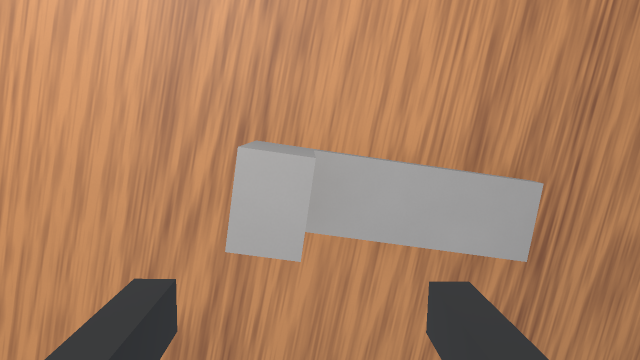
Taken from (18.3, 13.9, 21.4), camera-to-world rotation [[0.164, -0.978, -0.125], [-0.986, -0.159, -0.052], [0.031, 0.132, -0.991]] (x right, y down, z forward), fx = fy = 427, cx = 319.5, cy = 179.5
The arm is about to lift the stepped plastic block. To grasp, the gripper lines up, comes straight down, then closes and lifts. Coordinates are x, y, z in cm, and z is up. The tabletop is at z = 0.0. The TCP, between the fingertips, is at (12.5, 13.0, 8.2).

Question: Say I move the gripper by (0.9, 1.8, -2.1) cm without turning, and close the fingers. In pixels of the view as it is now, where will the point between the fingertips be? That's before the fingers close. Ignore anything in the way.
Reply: (258, 252)

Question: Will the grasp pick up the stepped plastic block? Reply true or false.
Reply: false

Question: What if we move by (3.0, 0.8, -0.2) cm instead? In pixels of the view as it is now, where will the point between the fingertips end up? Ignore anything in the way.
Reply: (294, 209)

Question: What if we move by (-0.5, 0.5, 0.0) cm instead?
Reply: (286, 317)

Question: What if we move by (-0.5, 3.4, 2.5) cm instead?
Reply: (172, 342)

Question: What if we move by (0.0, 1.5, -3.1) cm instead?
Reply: (266, 266)

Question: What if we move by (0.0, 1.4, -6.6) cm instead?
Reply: (276, 242)

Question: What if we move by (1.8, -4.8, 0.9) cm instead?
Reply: (468, 285)

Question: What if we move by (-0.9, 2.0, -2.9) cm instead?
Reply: (250, 287)
